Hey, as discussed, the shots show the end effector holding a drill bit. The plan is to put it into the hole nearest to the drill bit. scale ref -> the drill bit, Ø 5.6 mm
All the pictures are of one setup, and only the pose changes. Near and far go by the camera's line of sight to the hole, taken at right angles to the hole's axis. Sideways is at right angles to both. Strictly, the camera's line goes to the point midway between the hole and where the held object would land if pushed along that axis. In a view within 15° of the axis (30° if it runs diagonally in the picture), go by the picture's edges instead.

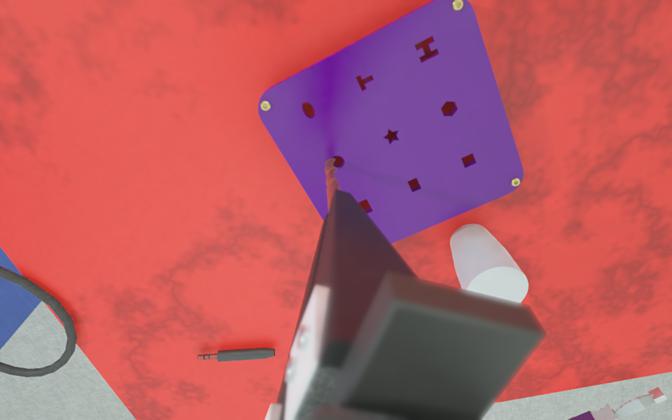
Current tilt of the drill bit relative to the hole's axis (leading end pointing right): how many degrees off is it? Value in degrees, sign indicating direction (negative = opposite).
-2

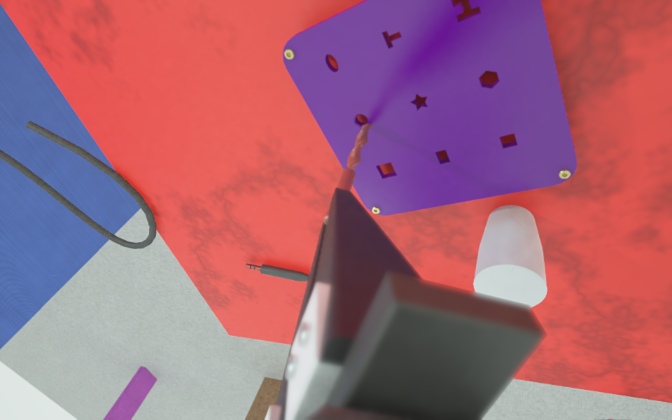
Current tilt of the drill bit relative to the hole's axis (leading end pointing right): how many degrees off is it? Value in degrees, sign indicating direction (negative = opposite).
-3

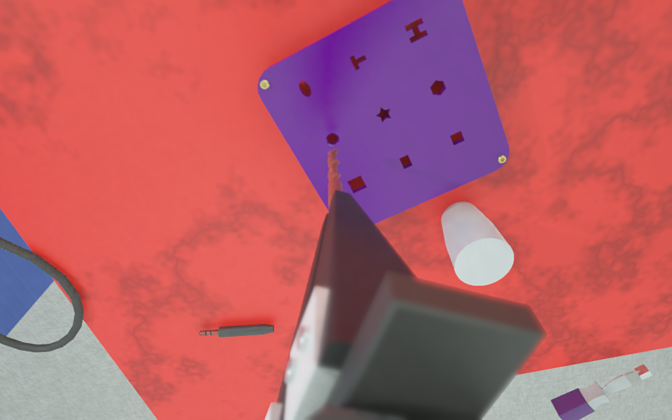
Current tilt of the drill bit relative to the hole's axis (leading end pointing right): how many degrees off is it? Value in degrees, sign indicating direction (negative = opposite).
0

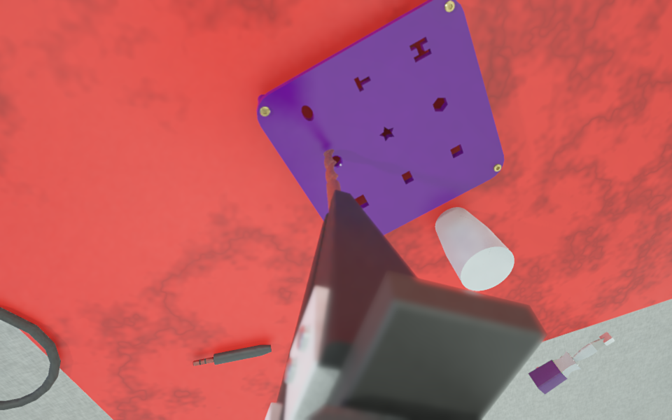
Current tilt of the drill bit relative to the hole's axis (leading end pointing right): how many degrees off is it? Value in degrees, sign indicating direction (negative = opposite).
+6

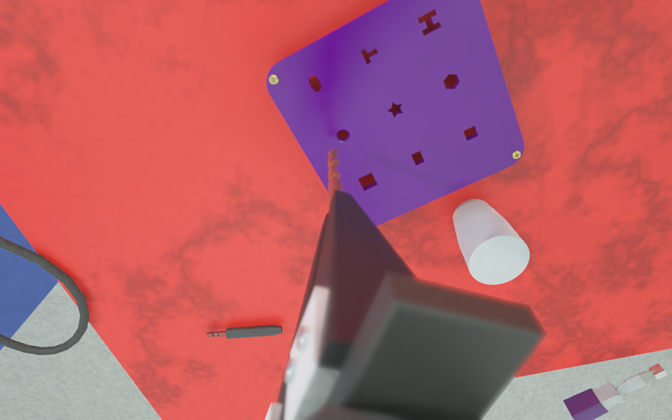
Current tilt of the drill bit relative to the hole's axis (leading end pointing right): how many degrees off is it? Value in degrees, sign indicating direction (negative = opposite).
0
